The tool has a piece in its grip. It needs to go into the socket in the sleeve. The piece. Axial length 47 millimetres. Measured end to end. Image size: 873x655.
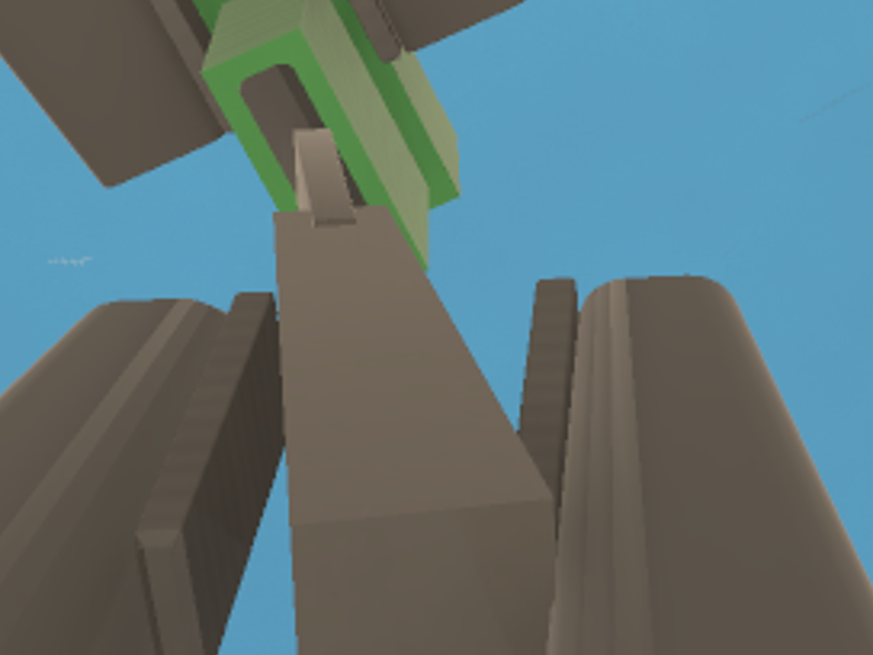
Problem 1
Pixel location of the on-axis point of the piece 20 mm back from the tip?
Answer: x=351, y=386
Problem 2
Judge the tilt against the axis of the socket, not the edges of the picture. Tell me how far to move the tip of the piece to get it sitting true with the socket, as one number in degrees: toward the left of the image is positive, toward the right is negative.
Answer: -7°
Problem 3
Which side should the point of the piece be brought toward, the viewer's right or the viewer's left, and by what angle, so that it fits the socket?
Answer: The viewer's right, 7°
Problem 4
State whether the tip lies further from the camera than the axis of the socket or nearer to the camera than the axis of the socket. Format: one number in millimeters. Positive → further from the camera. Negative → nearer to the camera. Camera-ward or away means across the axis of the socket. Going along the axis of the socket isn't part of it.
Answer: 0
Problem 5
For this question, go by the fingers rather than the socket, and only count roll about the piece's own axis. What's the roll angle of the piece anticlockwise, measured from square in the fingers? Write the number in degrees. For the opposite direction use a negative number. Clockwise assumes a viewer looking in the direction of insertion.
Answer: -4
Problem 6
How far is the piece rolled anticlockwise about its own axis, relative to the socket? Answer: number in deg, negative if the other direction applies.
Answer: -24
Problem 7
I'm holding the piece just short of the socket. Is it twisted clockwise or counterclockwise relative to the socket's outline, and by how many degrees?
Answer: Clockwise, 24 degrees.
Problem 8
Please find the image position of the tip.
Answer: x=315, y=229
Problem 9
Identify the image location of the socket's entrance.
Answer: x=318, y=174
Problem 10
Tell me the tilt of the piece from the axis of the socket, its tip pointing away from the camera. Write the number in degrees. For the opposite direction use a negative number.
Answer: 4
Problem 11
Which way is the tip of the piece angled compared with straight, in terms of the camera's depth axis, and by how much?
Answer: Away from the camera, 4°
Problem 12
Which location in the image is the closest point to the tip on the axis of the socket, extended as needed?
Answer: x=311, y=222
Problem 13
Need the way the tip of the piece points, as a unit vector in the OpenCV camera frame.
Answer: [-0.24, -0.33, 0.91]
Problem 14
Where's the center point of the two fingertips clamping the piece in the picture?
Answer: x=413, y=349
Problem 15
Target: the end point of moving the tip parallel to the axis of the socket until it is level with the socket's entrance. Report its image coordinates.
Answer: x=321, y=180
